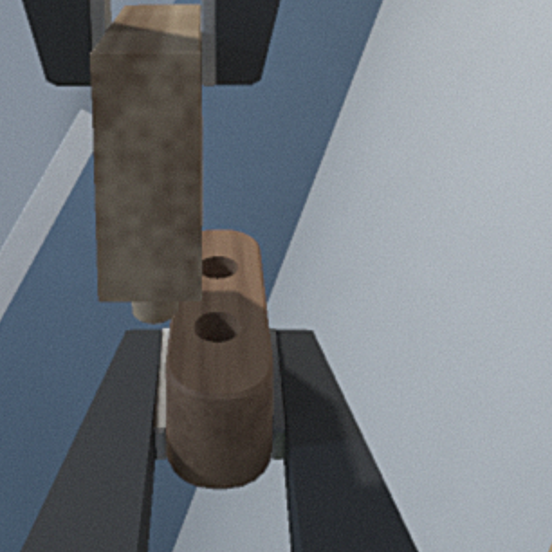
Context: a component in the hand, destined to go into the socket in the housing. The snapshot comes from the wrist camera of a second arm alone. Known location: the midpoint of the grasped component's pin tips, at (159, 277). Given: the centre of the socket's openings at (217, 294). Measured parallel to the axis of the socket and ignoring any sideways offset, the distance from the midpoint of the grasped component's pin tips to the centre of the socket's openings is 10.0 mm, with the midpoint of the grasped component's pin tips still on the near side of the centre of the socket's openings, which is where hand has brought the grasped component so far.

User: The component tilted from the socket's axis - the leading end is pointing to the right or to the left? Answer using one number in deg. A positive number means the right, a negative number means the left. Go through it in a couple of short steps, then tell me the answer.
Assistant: Leading end at (159, 277)
30 mm back along its center line: (156, 107)
If it were straight, that would be at (156, 107)
The difference has a component of 0.0 px to the left
At about 6.21 px/mm, that's 0.0 / 6.21 = 0.0 mm
Its tail end leans asin(0.0 / 30) = 0° that way
Answer: 0
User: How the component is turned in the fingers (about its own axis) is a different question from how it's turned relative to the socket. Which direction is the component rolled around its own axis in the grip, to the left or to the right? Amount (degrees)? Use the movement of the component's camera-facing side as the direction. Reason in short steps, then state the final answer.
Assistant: Across its leading end, its midline runs from (139, 278) to (180, 277)
Square in the fingers, that would run from (139, 278) to (180, 277)
So it's rolled about 0°
Answer: 0°
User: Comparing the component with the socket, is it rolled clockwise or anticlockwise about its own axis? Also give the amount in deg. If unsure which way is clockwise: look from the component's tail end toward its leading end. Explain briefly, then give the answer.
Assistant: Across its leading end, its midline runs from (139, 278) to (180, 277)
Matched to the socket, that would run from (139, 277) to (180, 277)
So it's rolled about 1° anticlockwise
Answer: Anticlockwise, 1°
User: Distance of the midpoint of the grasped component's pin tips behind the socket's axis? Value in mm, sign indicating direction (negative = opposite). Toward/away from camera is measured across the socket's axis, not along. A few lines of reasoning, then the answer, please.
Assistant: Leading end at (159, 277), socket at (217, 294)
Gap along the axis ≈ 10.0 mm
Pushed straight in, it lands at (160, 331)
Its miss has a component of 34.8 px toward the viewer
Scale that way ≈ 3.48 px/mm
Offset = 34.8 / 3.48 = 10.0 mm
Answer: -10.0
